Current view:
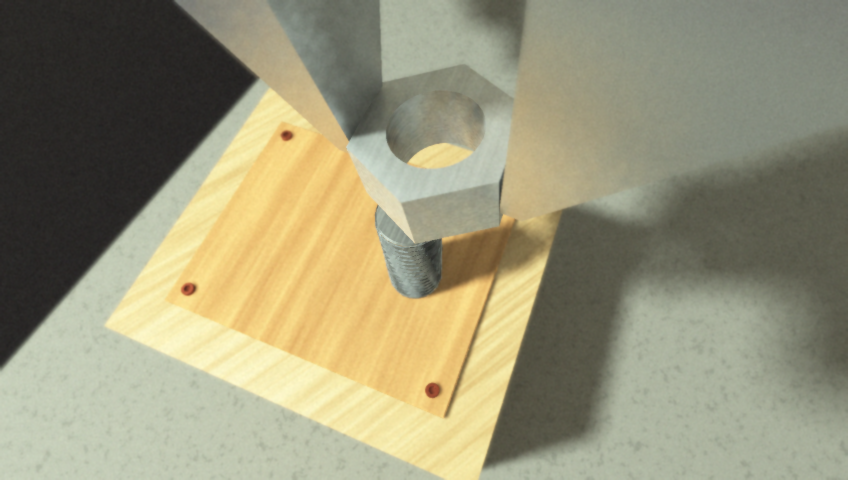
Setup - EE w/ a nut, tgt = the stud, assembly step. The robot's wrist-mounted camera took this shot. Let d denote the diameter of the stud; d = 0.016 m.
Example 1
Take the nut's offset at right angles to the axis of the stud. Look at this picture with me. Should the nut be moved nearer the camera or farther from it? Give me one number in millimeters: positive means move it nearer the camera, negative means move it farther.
-2.4 mm
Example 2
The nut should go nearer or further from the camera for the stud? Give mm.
Further, 2.4 mm.
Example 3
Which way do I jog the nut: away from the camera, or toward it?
away
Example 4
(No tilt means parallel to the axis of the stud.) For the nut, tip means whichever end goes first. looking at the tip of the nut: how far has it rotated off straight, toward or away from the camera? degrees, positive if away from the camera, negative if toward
-4°
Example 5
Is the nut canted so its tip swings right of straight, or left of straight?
Right
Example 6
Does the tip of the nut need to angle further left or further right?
Further left
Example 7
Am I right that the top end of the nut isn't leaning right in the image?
Yes
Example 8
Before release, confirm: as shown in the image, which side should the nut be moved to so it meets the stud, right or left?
Left
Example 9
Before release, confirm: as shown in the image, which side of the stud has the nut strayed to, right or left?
Right
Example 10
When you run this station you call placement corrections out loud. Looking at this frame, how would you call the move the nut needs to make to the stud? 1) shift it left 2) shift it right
1
